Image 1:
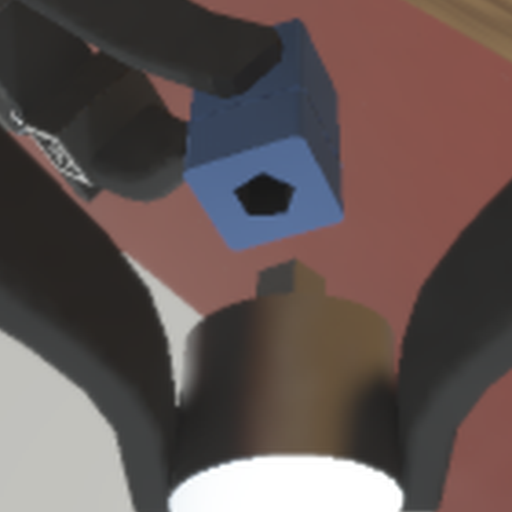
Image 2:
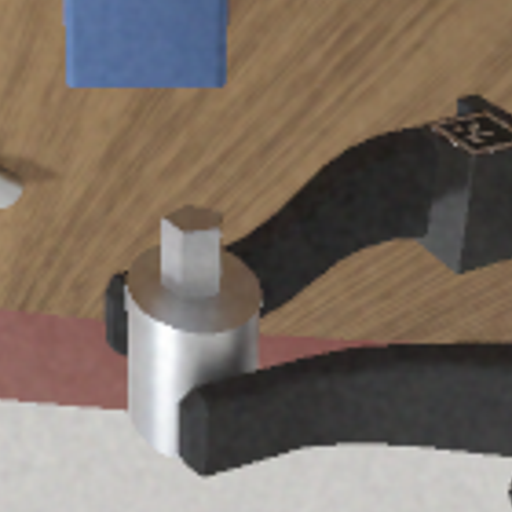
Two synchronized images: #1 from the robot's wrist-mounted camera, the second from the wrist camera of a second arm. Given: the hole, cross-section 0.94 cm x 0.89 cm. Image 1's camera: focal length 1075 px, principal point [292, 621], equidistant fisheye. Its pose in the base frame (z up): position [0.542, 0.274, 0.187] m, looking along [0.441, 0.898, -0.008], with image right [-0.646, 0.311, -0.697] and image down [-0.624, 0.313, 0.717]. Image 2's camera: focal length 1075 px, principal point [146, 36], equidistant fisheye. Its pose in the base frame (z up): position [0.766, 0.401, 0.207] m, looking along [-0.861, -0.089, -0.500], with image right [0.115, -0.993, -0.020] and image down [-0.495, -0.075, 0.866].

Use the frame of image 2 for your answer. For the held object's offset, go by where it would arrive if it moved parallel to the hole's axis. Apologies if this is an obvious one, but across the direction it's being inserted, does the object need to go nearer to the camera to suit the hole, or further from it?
nearer
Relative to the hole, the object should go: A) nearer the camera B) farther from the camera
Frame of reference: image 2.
A
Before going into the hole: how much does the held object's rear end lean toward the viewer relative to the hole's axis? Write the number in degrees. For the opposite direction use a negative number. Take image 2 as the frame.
+1
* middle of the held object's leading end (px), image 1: [290, 281]
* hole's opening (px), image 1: [265, 196]
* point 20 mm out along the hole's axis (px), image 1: [262, 292]
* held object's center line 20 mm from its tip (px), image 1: [287, 406]
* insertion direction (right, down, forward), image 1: [0.00, -0.90, 0.43]
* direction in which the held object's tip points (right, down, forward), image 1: [0.02, -0.91, 0.42]
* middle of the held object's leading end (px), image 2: [194, 218]
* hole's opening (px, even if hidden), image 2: [146, 59]
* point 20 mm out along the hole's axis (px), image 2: [146, 203]
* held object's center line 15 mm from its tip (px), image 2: [192, 309]
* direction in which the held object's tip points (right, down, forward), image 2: [0.00, -0.95, -0.31]
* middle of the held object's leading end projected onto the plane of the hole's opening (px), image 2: [198, 40]
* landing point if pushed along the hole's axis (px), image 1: [290, 152]
